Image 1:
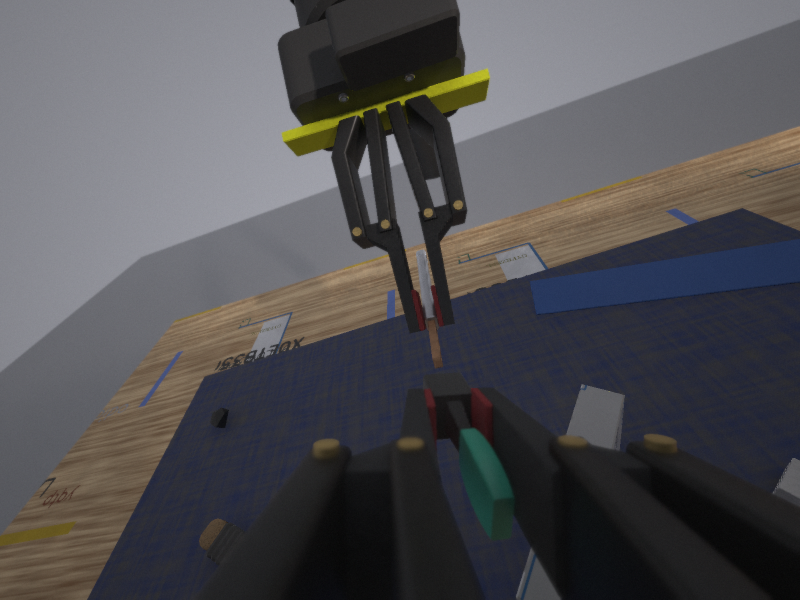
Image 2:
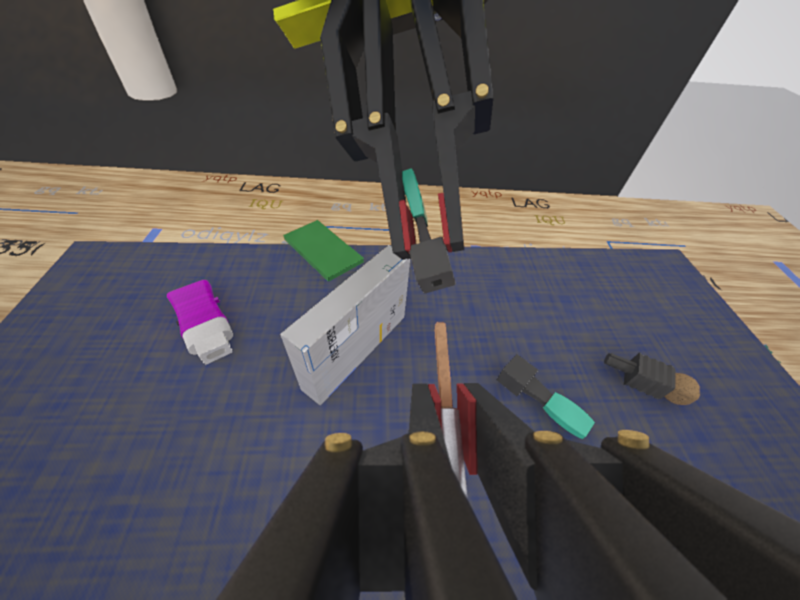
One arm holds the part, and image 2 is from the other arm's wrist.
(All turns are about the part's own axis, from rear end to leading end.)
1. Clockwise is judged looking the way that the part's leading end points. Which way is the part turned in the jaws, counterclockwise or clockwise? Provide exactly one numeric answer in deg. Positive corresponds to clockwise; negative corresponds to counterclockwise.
1

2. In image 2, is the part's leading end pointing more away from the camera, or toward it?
Toward
